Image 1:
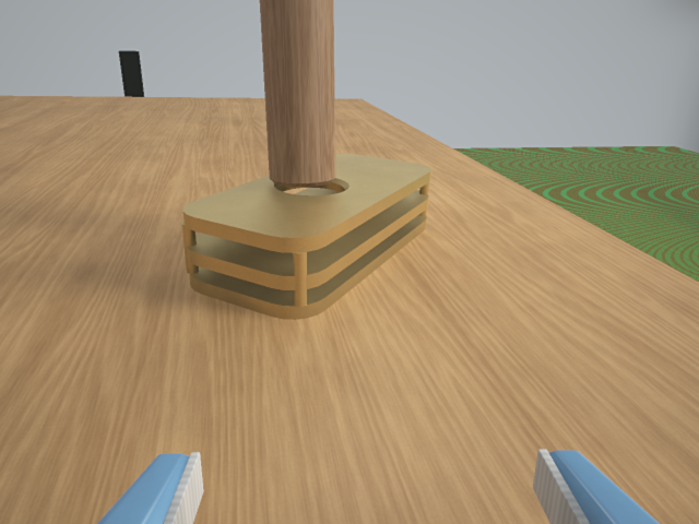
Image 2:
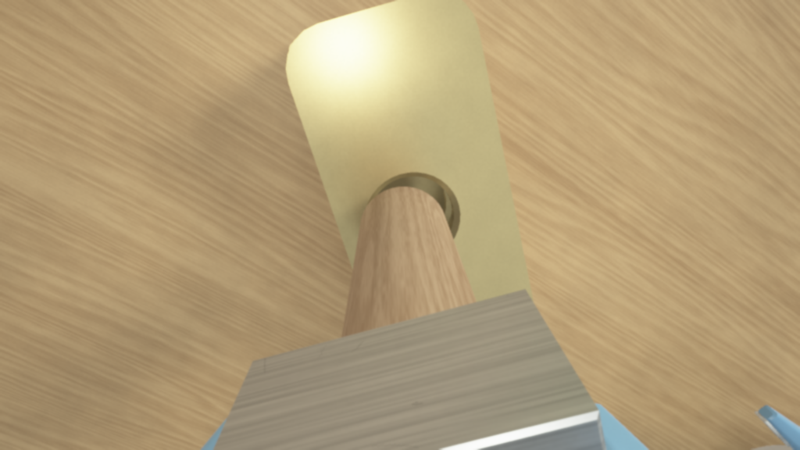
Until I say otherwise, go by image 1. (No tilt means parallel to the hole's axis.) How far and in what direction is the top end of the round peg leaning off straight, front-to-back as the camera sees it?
4° away from the camera
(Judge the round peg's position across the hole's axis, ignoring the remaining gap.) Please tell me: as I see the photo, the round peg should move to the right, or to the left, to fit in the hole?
To the right
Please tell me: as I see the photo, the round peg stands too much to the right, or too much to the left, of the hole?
Too much to the left
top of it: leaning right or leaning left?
left
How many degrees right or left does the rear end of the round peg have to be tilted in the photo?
2° right.
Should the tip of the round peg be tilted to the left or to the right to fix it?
The tip should be tilted to the left.
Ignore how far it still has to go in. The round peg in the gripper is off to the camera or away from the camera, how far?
Away from the camera, 1.2 mm.
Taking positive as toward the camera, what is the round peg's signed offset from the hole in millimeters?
-1.2 mm
